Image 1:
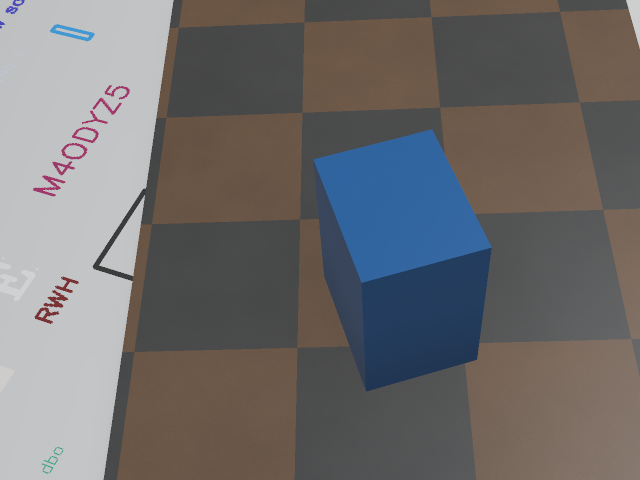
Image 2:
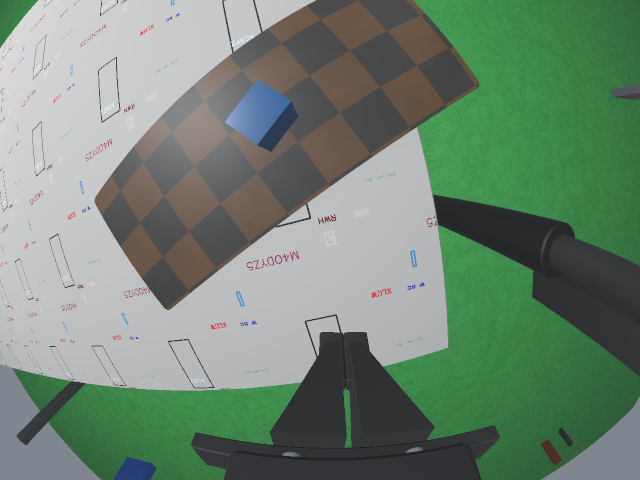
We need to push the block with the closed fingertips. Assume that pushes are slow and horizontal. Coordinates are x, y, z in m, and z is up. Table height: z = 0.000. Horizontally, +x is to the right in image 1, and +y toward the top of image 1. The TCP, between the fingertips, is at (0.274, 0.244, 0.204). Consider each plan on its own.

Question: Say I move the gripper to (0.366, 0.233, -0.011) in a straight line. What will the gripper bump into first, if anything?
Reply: The table

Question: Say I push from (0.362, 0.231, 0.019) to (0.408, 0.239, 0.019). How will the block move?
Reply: It slides, and turns clockwise by about 20° (seen from above).

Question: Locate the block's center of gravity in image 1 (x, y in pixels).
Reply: (398, 263)

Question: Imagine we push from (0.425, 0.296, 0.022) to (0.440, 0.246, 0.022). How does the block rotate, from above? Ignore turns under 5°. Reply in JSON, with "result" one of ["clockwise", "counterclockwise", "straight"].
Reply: {"result": "clockwise"}

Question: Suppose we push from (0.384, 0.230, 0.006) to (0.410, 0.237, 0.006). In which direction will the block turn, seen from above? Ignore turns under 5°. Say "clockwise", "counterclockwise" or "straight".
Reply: clockwise

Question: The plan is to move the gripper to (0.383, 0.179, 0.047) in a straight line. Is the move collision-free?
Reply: Yes.

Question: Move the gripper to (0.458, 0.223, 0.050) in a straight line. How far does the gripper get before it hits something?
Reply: About 0.217 m
